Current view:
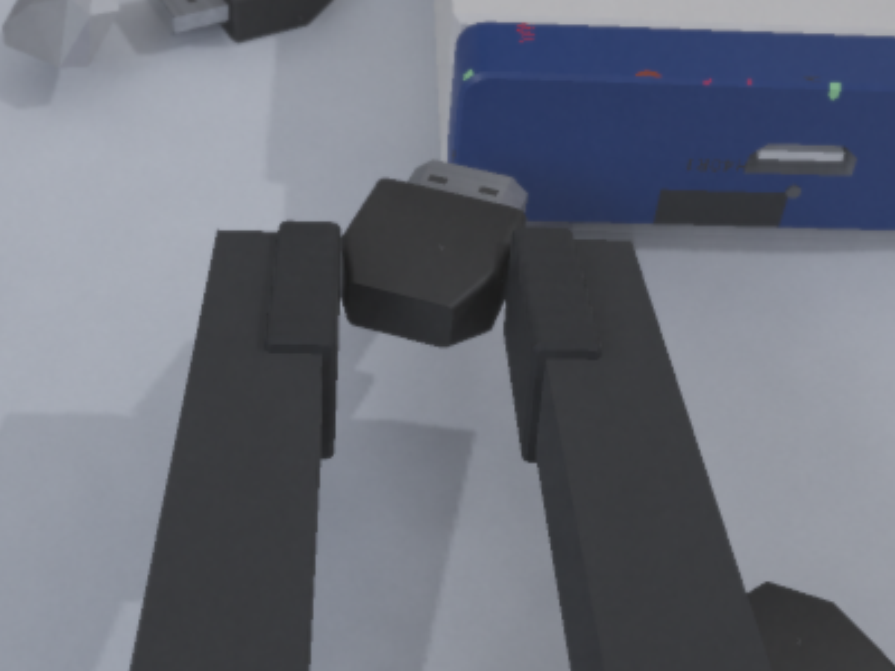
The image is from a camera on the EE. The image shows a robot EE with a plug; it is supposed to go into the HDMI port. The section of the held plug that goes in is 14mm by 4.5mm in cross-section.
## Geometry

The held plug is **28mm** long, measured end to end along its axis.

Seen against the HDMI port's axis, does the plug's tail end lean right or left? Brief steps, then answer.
Leading end at (471, 183)
20 mm back along its center line: (421, 275)
If it were straight, that would be at (479, 300)
The difference has a component of 49.1 px left
At about 9.03 px/mm, that's 49.1 / 9.03 = 5.4 mm
Its tail end leans asin(5.4 / 20) = 16° that way, so its leading end points right
Answer: Left

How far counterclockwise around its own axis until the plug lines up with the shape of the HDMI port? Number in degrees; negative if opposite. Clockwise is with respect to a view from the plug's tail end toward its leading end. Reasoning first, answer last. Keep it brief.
Across its leading end, its midline runs from (415, 170) to (527, 196)
Matched to the HDMI port, that would run from (415, 170) to (527, 196)
So it's rolled about 0°
Answer: 0

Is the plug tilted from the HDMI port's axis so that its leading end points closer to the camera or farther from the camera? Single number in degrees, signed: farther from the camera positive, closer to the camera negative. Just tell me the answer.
13

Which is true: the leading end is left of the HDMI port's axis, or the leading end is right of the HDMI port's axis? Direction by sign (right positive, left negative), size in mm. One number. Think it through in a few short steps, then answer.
Leading end at (471, 183), HDMI port at (802, 159)
Gap along the axis ≈ 12.9 mm
Pushed straight in, it lands at (467, 117)
Its miss has a component of 320.3 px left
Scale that way ≈ 7.85 px/mm
Offset = 320.3 / 7.85 = 40.8 mm
Answer: -40.8

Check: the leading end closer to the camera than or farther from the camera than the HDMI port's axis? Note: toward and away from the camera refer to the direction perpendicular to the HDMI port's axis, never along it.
Closer

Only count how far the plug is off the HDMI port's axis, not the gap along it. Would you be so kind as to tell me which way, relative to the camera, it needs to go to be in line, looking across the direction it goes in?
Away from the camera

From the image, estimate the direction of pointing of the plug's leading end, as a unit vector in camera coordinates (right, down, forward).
[0.29, -0.57, 0.77]
